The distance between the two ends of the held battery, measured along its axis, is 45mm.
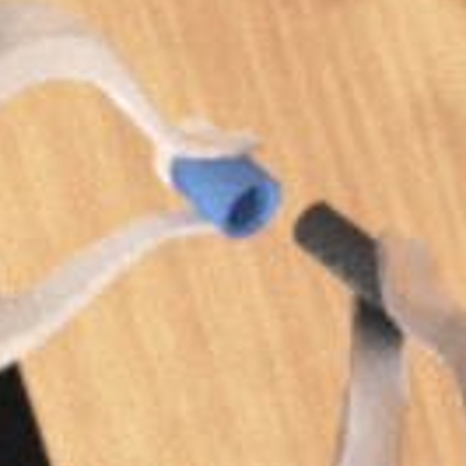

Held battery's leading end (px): (309, 221)
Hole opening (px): (252, 208)
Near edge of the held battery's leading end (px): (300, 212)
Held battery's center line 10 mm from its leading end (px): (344, 248)
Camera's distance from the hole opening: 18.1 cm
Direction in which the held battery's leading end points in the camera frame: [-0.72, -0.57, 0.40]
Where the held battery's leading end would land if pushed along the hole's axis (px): (266, 183)
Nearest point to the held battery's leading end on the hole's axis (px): (295, 246)
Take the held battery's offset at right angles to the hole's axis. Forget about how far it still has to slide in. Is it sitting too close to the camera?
Yes
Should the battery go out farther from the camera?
Yes
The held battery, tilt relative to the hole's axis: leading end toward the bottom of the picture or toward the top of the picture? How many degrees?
2 deg down
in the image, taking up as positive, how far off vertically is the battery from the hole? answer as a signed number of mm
+6 mm
